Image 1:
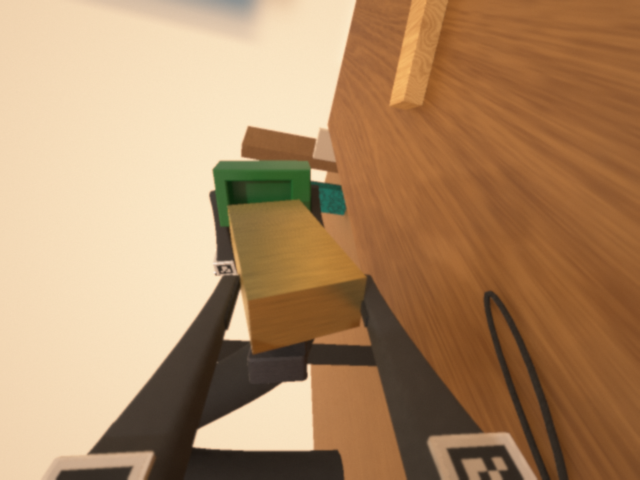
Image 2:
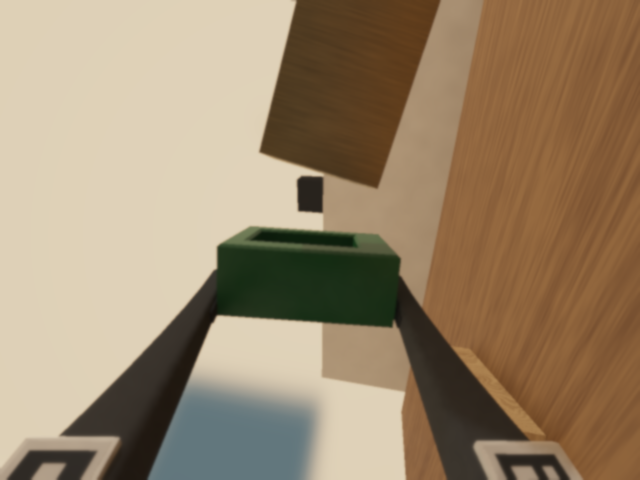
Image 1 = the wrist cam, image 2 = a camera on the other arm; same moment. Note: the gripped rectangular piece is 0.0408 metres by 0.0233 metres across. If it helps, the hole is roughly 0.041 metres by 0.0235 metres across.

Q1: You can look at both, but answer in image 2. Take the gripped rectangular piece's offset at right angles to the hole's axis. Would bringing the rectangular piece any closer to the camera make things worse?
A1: Yes
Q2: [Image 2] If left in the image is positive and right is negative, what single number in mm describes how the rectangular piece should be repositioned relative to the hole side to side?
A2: +4 mm
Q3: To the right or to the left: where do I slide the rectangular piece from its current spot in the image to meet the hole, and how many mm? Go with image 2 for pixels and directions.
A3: To the left, 4 mm
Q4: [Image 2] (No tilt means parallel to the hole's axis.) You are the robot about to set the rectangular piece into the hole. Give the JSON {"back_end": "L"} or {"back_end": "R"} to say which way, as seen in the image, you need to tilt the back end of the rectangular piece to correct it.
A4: {"back_end": "L"}
